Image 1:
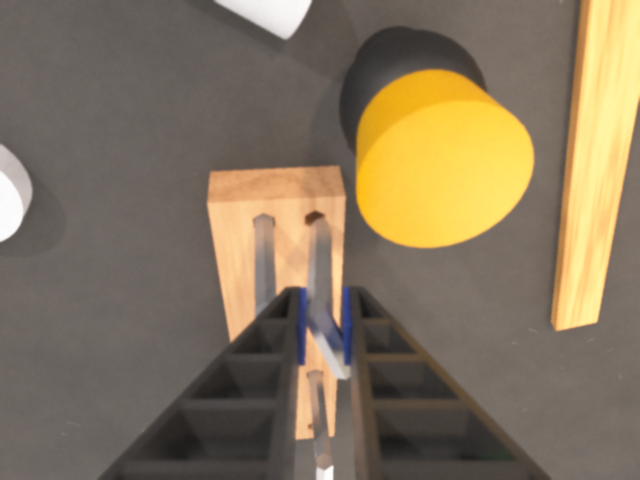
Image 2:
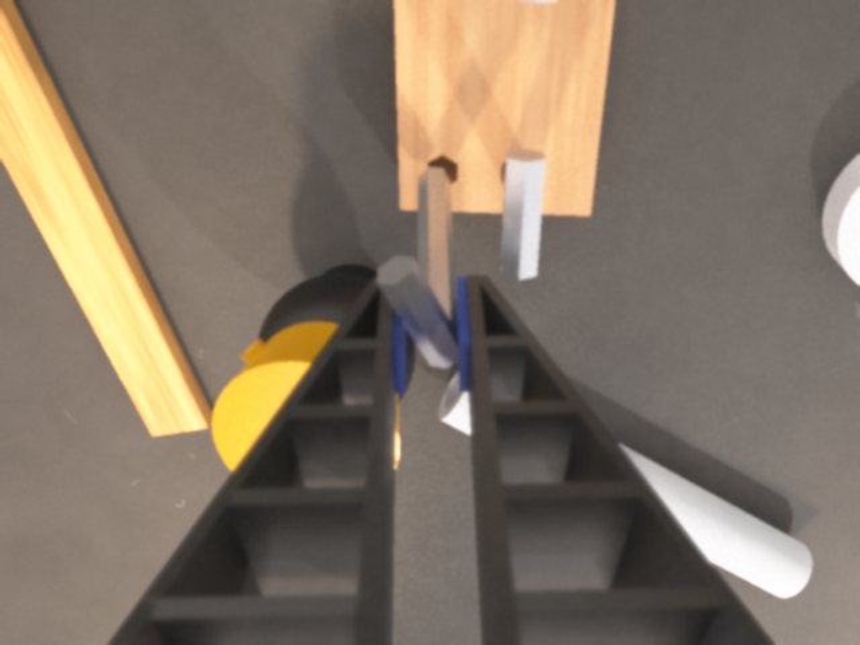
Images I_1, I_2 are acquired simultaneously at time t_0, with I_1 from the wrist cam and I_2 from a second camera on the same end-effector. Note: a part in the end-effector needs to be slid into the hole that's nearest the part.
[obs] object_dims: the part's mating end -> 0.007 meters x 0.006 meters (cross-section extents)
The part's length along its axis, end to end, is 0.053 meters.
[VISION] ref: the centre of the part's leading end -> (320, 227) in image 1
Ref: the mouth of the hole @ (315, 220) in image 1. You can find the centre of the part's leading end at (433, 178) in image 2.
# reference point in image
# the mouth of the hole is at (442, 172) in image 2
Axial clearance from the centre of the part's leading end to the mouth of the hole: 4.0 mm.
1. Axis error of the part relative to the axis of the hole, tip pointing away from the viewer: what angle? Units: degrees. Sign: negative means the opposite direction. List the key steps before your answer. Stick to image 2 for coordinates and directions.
If it were straight, the part would be seen about 20° from end-on
It's seen about 33° from end-on
Its rear end leans 33 - 20 = 13° away from the viewer, so its tip points toward the viewer
Final answer: -13

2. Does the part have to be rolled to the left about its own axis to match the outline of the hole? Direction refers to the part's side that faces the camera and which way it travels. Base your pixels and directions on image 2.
No

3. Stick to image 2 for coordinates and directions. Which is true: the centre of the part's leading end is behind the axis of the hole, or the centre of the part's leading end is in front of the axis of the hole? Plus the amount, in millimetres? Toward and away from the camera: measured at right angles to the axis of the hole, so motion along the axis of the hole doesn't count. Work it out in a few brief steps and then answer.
Image 2: tip at (433, 178), hole at (442, 172)
Image 1: tip at (320, 227), hole at (315, 220)
Let g be the gap along the axis, d the offset away from image 2's camera, and s the offset to the right in image 2
s ≈ -1.4 mm
In image 2 it looks 1.7 mm out along the axis: 0.33 g + 0.94 d + 0.01 s = 1.7
In image 1 it looks 2.7 mm out along the axis: 0.65 g - 0.72 d - 0.25 s = 2.7
Solving: g = 4.1 mm, d = 0.4 mm
Final answer: 0.4 mm behind
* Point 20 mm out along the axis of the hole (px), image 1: (320, 262)
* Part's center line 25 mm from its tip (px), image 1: (320, 267)
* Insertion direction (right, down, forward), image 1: [-0.10, -0.67, 0.74]
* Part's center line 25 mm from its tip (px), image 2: (436, 250)
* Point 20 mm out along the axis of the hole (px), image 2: (434, 205)
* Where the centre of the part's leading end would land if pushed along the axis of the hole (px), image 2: (435, 172)
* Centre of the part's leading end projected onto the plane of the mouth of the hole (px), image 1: (319, 219)
